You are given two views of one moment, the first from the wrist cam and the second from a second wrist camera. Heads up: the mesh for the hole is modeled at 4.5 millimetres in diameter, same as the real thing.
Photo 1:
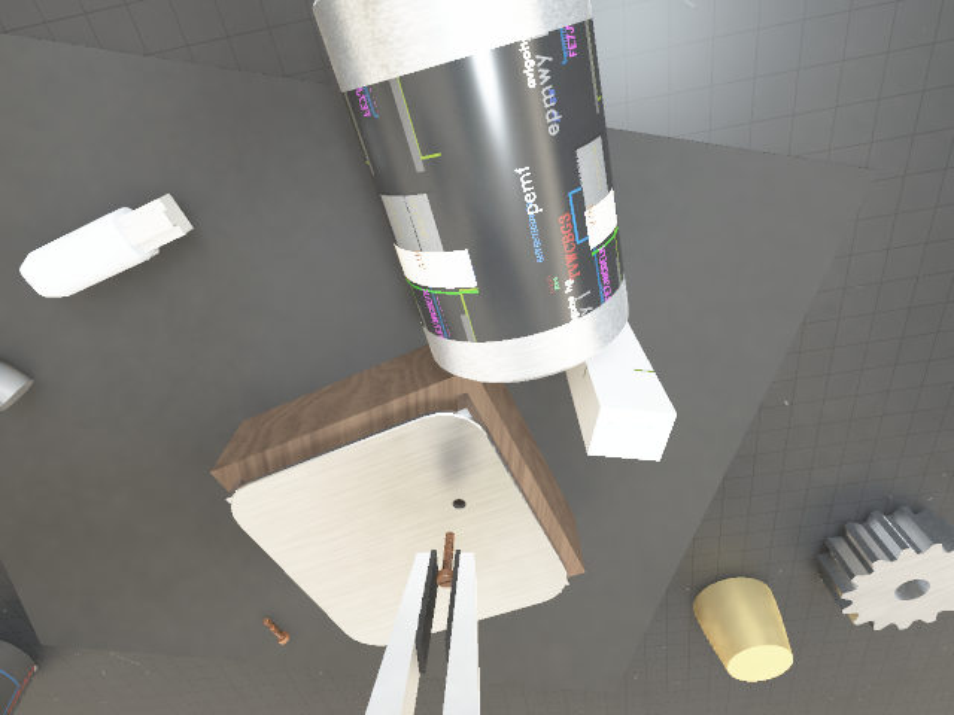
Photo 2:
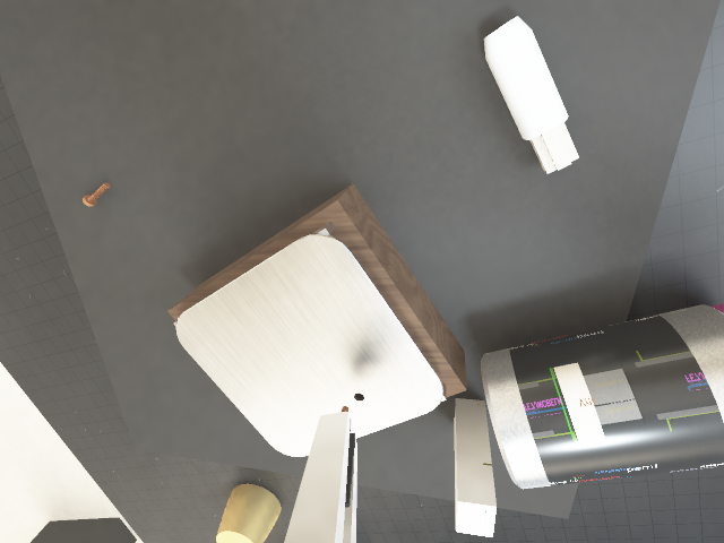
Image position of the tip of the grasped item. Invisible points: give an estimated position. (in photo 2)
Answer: [345, 408]
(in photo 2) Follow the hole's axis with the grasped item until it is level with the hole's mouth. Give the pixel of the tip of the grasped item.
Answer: [350, 392]
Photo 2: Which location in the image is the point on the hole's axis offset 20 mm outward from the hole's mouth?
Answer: [349, 432]
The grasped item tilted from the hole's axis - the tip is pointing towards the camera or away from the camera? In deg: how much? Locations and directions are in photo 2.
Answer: Unclear from this view: somewhere between 20° towards and 31° away. A closer look or another angle would help.
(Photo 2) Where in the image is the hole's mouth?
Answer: [359, 397]
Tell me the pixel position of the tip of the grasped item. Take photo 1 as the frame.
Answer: [450, 534]
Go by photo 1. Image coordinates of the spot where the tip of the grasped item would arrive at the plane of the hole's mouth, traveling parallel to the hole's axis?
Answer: [451, 511]
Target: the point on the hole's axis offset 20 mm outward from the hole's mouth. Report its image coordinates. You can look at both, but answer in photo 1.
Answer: [456, 554]
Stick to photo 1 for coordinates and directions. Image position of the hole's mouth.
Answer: [459, 504]
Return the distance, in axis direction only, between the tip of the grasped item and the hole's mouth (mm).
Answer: 10
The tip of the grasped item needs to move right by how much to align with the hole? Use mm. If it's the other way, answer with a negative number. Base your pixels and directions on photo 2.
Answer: 4
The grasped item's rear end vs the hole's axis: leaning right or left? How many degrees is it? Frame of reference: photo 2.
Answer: Can't tell exactly from this view: probably between 13° left and 38° right. I'd look again from closer, or from another side.
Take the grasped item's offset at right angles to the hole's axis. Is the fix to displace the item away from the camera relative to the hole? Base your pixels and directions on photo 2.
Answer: Yes
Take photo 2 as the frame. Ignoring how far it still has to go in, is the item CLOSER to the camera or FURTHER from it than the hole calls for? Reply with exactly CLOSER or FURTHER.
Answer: CLOSER
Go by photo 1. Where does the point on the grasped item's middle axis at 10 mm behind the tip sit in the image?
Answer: [447, 561]
